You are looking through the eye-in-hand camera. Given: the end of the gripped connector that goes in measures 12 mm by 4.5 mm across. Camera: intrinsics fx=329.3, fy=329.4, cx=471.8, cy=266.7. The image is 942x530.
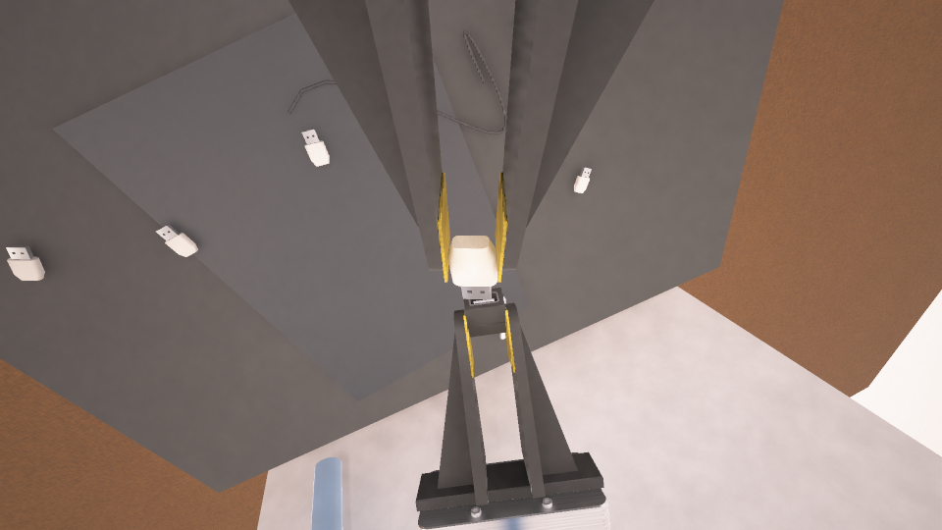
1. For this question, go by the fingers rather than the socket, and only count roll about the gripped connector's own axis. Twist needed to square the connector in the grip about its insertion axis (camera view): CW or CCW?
CCW
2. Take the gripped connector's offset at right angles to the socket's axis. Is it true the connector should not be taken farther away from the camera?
No
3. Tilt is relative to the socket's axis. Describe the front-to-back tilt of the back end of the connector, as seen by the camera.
Leaning toward the camera
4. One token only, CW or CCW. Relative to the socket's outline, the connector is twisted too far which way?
CW
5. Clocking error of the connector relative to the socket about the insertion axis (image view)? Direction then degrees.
CW 11 deg
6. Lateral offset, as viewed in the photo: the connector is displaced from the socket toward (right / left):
Left
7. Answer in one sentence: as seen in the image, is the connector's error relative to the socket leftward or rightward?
Its error is leftward.
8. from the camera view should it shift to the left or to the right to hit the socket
to the right
